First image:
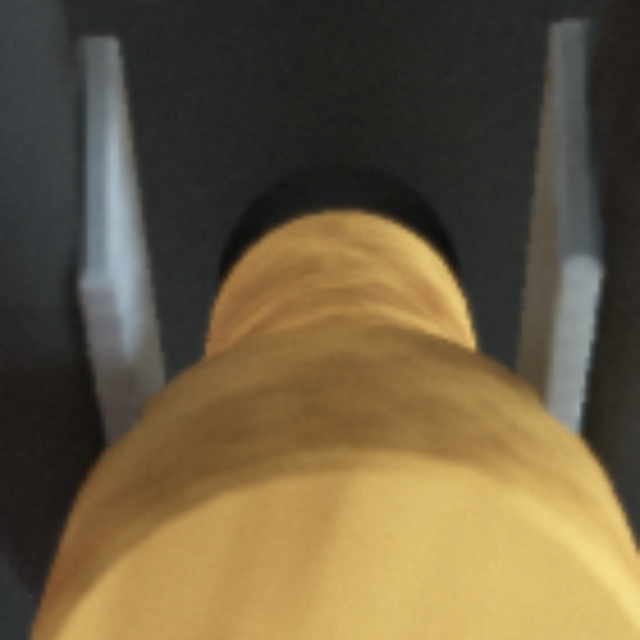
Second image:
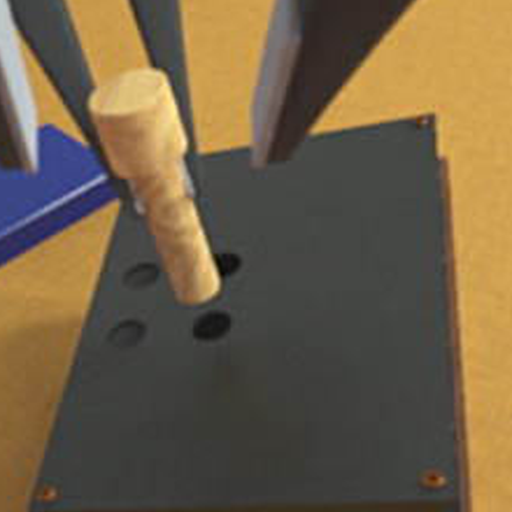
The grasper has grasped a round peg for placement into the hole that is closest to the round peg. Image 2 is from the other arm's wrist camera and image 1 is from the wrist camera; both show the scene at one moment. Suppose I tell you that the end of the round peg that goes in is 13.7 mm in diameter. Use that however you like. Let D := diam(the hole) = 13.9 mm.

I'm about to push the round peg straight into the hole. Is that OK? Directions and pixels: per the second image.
Yes. It's lined up and straight, so push it straight in.
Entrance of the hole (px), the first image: (338, 293)
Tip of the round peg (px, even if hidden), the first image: (339, 345)
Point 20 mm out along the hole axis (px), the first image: (340, 365)
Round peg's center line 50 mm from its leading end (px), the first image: (344, 612)
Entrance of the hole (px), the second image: (211, 325)
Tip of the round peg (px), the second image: (199, 292)
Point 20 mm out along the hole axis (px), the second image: (194, 280)
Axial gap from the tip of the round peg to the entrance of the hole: 15 mm
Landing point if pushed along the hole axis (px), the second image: (211, 325)
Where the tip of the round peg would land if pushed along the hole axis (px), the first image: (338, 293)
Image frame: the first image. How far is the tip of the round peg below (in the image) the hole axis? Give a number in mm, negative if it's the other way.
0
